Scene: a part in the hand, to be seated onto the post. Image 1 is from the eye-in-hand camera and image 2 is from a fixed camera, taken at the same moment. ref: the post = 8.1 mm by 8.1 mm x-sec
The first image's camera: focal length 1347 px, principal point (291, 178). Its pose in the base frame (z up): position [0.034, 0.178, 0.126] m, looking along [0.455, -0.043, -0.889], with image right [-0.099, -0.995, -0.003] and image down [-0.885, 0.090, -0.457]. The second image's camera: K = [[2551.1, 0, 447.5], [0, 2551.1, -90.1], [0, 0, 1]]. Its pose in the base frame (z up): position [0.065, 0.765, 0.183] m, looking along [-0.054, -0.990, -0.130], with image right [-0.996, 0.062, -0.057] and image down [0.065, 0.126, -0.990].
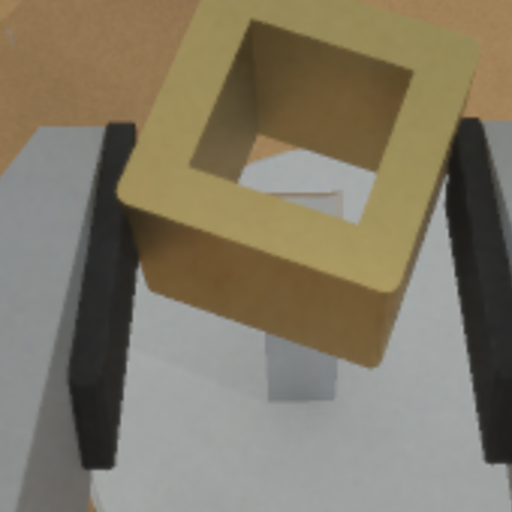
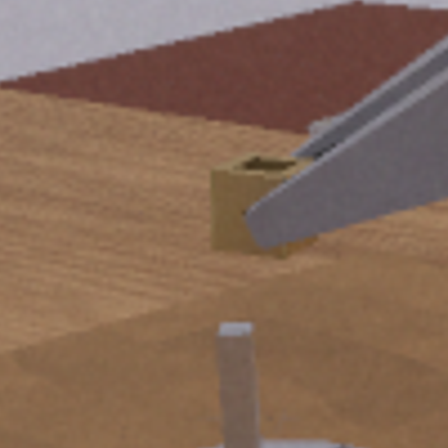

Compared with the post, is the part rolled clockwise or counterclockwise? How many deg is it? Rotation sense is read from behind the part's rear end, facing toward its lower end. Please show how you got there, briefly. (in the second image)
Across its lower end, its midline runs from (228, 240) to (302, 250)
Matched to the post, that would run from (224, 244) to (306, 246)
So it's rolled about 21° clockwise
Answer: clockwise, 21°

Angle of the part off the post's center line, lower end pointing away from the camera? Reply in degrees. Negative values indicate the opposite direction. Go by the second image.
1

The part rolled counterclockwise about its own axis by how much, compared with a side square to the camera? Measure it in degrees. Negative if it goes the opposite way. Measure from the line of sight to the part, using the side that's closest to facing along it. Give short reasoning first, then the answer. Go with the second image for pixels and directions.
Across its lower end, its midline runs from (228, 240) to (302, 250)
Square to the camera, that would run from (223, 245) to (306, 245)
So it's rolled about 26° clockwise
Answer: -26

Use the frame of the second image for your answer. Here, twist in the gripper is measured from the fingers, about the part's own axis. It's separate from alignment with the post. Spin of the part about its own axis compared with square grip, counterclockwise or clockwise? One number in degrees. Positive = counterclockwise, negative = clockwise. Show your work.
Across its lower end, its midline runs from (228, 240) to (302, 250)
Square in the fingers, that would run from (224, 244) to (306, 246)
So it's rolled about 21° clockwise
Answer: -21

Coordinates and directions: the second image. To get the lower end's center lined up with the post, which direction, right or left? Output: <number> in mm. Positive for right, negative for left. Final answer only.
-8.6

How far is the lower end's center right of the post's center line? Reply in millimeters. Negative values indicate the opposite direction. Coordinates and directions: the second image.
8.6

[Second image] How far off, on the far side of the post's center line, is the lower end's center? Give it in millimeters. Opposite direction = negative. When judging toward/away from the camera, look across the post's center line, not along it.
-1.3

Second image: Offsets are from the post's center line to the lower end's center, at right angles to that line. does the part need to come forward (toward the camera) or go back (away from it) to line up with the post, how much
back, 1.3 mm

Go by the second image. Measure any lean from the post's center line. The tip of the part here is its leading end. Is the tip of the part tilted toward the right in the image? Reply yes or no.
no
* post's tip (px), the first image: (302, 225)
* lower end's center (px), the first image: (301, 220)
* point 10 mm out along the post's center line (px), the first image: (302, 178)
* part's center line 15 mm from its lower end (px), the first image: (302, 144)
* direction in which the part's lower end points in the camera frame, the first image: [0.00, 0.39, 0.92]
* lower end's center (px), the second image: (265, 245)
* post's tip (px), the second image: (234, 326)
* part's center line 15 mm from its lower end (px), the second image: (266, 183)
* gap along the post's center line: 19.5 mm
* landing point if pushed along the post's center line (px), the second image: (270, 324)
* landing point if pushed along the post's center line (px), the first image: (300, 310)

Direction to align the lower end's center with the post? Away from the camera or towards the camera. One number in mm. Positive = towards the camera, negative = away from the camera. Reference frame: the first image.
-8.7

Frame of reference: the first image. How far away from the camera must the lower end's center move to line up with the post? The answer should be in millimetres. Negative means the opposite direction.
8.7

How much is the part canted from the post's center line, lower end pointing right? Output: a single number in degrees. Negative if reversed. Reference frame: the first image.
0
